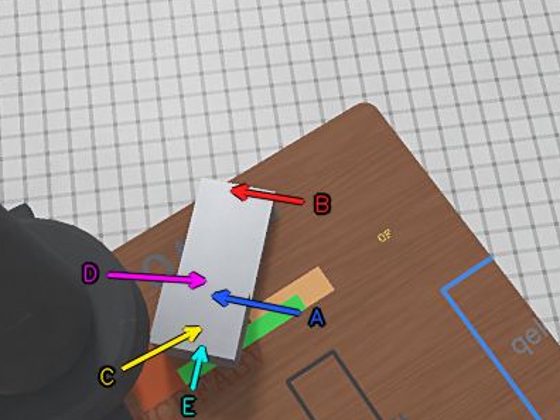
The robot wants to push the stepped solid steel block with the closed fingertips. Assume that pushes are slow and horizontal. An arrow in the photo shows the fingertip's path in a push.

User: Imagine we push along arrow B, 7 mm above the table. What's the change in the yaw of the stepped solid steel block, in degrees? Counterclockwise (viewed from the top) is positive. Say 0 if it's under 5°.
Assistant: 20
